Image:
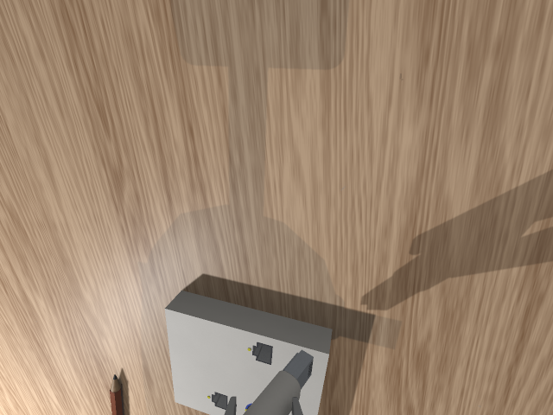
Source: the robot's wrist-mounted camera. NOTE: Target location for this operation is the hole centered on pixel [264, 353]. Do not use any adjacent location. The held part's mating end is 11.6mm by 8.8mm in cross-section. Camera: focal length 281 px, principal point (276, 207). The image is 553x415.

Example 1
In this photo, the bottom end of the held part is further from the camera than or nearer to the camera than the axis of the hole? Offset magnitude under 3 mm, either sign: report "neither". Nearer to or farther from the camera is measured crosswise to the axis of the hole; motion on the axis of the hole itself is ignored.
nearer
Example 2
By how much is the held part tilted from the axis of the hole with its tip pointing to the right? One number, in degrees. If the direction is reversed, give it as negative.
21.0
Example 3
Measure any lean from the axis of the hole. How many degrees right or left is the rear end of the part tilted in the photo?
21.0° left.
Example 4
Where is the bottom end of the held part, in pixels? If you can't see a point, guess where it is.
(306, 361)
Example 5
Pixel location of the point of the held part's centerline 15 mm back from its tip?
(289, 384)
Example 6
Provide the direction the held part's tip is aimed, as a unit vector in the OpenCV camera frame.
[0.59, -0.25, 0.76]
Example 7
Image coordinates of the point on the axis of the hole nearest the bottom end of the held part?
(259, 366)
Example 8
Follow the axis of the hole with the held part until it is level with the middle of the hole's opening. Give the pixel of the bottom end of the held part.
(309, 348)
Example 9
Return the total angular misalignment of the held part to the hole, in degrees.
21.0
